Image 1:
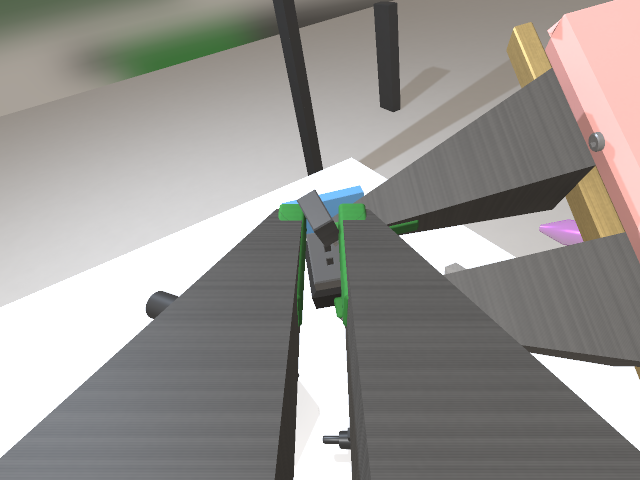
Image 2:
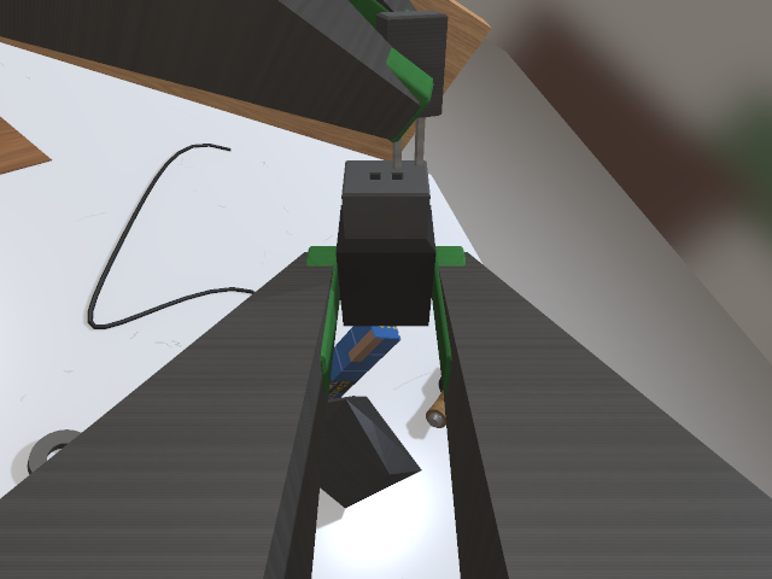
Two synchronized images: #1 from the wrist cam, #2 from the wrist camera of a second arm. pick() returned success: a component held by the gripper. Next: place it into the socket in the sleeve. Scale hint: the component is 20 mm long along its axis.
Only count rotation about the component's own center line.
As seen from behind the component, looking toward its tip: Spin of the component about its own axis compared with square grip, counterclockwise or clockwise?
counterclockwise
